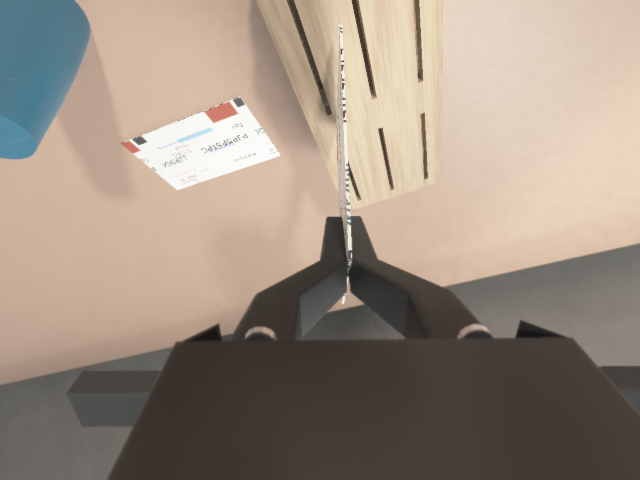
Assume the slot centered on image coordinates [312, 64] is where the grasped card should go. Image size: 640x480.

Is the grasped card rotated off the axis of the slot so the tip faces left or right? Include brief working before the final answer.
Tip at [338, 83]
50 mm back along its center line: [342, 189]
If it were straight, that would be at [368, 175]
The difference has a component of 28.8 px left
At about 2.84 px/mm, that's 28.8 / 2.84 = 10.1 mm
Its rear end leans asin(10.1 / 50) = 12° that way, so its tip points right
Answer: right
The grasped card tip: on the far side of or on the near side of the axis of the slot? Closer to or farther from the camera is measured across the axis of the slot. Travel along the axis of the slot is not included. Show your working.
Tip at [338, 83], slot at [312, 64]
Gap along the axis ≈ 4.9 mm
Pushed straight in, it lands at [336, 76]
Its miss has a component of 19.6 px to the far side
Scale that way ≈ 2.13 px/mm
Offset = 19.6 / 2.13 = 9.2 mm
Answer: far side
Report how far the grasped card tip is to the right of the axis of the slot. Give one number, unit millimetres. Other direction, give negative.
+7.9
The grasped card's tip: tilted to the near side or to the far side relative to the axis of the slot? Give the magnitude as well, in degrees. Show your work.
If it were straight, the grasped card would be seen about 39° from end-on
It's seen about 45° from end-on
Its rear end leans 45 - 39 = 6° to the far side, so its tip points to the near side
Answer: 6° to the near side
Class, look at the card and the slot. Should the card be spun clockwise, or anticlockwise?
anticlockwise
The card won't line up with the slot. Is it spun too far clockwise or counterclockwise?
It's spun 14° too far clockwise.
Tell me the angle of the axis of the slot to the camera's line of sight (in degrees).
35
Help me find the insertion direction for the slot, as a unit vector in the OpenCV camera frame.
[-0.18, -0.85, 0.50]
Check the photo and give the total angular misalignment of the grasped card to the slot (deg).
13
